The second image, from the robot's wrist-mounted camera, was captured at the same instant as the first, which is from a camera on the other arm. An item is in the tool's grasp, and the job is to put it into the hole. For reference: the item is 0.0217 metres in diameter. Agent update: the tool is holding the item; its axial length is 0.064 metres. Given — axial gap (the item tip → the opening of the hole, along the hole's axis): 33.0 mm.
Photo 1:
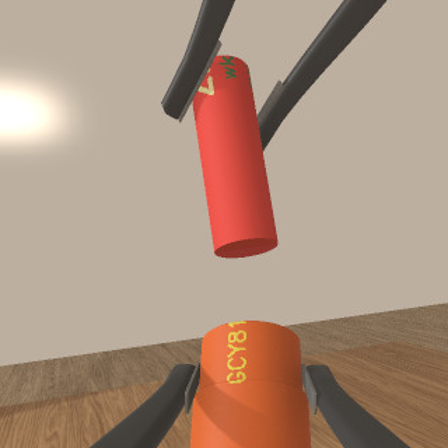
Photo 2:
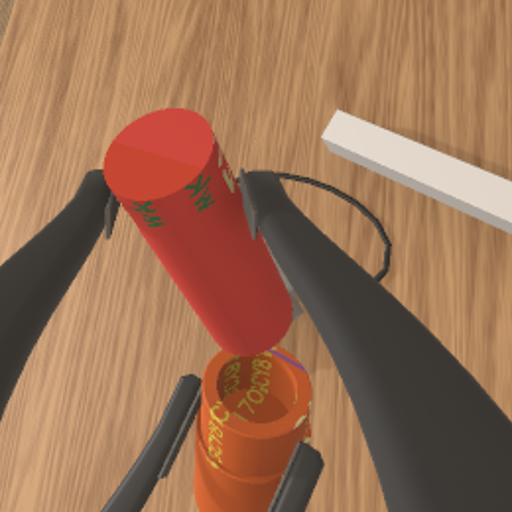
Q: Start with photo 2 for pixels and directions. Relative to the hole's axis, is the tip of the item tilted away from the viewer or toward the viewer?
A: Away

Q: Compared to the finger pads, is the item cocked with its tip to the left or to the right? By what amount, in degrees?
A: Right, 20°

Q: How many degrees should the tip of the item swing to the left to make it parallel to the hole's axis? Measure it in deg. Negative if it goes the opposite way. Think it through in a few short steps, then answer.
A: Tip at [249, 313]
50 mm back along its center line: [182, 196]
If it were straight, that would be at [263, 150]
The difference has a component of 73.3 px to the left
At about 4.92 px/mm, that's 73.3 / 4.92 = 14.9 mm
Its tail end leans asin(14.9 / 50) = 17° that way, so its tip points to the right
=> 17

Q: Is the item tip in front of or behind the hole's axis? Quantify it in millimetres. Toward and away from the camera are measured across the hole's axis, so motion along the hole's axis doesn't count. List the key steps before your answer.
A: Photo 2: tip at [249, 313], hole at [257, 385]
Photo 1: tip at [246, 248], hole at [251, 343]
Let g be the gap along the axis, d the offset away from photo 2's camera, and s the offset to the right in photo 2
s ≈ -3.6 mm
In photo 2 it looks 16.2 mm out along the axis: 0.58 g + 0.81 d + 0.01 s = 16.2
In photo 1 it looks 31.8 mm out along the axis: 0.9 g - 0.39 d - 0.19 s = 31.8
Solving: g = 33.0 mm, d = -3.6 mm
=> In front, 3.6 mm

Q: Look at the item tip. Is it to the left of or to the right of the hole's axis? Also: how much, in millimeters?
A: Left, 3.6 mm
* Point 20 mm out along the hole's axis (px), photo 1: [251, 289]
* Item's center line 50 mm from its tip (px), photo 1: [225, 112]
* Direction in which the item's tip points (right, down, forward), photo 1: [0.15, 0.98, -0.15]
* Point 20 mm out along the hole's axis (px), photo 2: [261, 338]
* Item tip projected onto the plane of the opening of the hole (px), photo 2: [242, 395]
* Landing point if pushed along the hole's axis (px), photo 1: [245, 336]

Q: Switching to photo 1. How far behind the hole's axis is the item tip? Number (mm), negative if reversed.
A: -4.8

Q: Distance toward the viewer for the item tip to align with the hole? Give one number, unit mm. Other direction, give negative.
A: -4.8
